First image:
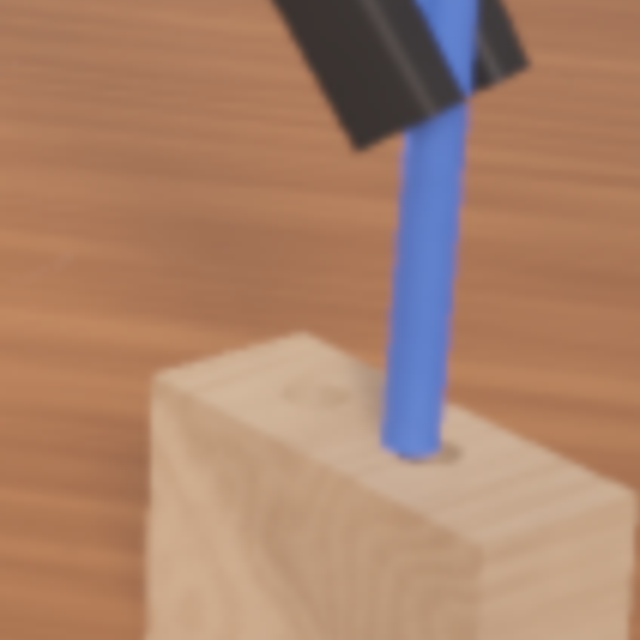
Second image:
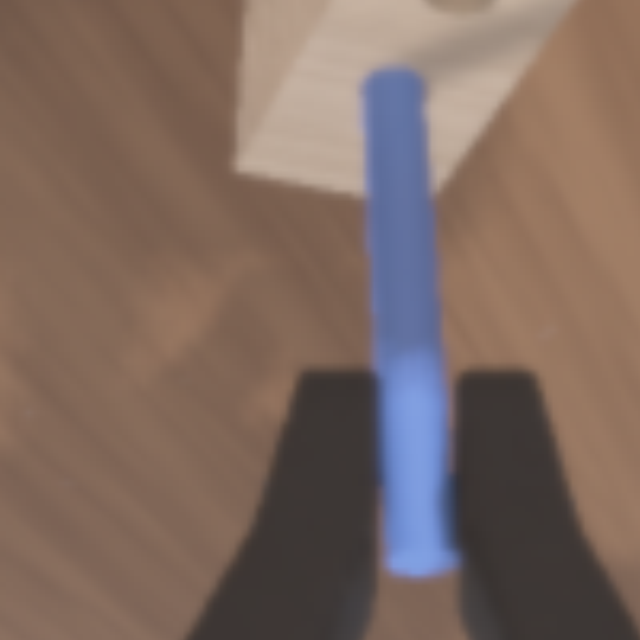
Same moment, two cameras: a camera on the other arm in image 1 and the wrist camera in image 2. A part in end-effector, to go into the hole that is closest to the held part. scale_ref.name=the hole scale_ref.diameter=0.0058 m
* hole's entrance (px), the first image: (428, 451)
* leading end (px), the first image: (410, 444)
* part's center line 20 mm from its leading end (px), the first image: (428, 214)
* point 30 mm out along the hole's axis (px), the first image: (445, 108)
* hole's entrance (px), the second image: (395, 92)
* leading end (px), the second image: (392, 85)
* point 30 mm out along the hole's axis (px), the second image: (390, 437)
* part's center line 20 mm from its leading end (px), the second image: (406, 309)
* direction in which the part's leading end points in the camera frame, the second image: [-0.06, -0.77, 0.63]
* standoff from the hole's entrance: 0.3 mm
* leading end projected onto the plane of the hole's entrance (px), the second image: (392, 81)
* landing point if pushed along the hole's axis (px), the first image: (410, 448)
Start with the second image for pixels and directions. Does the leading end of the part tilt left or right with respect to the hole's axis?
left
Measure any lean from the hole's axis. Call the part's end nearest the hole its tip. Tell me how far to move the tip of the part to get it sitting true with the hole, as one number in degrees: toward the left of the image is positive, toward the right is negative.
-4°
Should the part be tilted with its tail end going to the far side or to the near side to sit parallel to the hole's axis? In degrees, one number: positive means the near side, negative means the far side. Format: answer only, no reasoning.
0
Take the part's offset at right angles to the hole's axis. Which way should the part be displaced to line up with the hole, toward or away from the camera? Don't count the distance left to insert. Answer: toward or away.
away
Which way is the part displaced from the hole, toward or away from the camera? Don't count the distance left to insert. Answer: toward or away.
toward
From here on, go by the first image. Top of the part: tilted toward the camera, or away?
Away
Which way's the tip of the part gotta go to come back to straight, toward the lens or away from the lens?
Away
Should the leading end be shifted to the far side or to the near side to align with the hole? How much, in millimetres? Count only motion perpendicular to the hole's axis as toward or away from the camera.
near side, 0.5 mm
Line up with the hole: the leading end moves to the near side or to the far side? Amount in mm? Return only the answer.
near side, 0.5 mm
